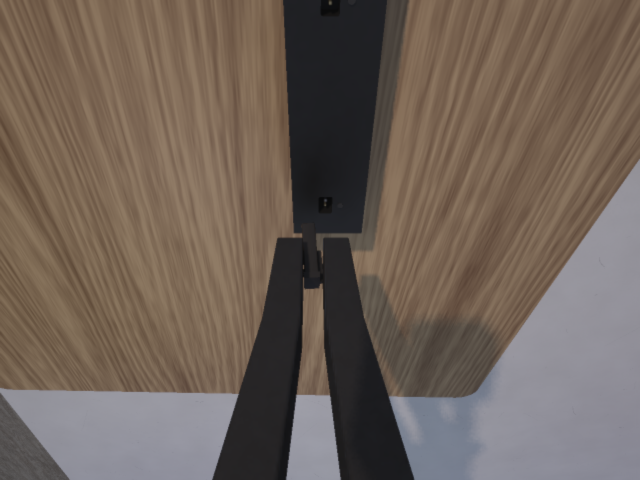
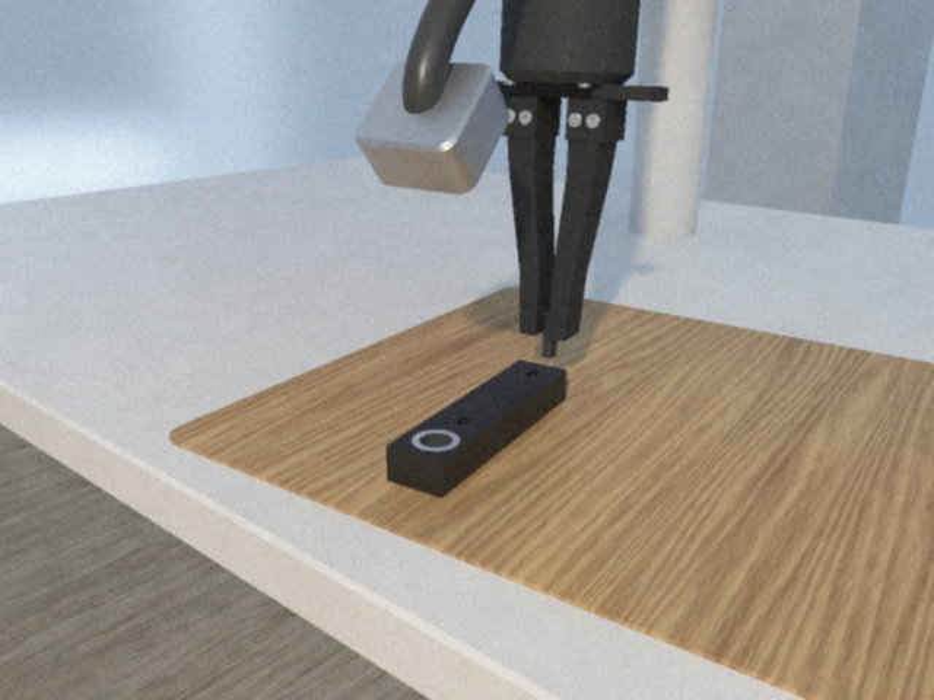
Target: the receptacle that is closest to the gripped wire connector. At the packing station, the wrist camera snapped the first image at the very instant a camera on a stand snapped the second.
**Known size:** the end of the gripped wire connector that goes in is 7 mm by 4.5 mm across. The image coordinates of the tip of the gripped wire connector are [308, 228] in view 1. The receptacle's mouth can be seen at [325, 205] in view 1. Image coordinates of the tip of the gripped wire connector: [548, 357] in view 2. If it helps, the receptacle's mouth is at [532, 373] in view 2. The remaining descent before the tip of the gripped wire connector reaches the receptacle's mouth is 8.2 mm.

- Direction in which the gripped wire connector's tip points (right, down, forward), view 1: [-0.07, -0.85, 0.52]
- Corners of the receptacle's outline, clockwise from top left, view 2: [524, 374], [531, 369], [540, 371], [533, 376]
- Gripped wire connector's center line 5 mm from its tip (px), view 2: [549, 346]
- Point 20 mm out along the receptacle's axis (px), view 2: [534, 333]
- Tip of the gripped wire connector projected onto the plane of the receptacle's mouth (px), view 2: [547, 373]
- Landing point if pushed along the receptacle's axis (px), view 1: [308, 213]
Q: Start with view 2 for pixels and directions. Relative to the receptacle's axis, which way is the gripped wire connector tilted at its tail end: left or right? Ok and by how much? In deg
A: 4° right
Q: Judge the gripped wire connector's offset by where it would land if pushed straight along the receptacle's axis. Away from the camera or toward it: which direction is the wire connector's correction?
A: Toward the camera.
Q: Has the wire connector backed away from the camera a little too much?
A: Yes
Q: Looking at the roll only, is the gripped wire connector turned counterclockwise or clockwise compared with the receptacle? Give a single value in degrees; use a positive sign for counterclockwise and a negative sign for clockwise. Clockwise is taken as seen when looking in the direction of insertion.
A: 0
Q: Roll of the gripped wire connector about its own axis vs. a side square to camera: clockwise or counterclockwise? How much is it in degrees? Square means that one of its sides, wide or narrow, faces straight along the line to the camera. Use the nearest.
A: Can't tell exactly from this view: somewhere between 44° clockwise and 2° counterclockwise. I'd look again from closer, or from another side.
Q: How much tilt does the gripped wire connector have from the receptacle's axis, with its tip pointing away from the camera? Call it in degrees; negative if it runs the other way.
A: -17
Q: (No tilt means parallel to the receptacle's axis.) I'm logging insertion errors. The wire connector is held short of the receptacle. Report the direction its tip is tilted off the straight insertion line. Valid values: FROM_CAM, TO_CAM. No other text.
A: TO_CAM
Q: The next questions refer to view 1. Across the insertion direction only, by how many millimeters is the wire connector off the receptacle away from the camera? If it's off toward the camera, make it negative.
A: +3.6 mm
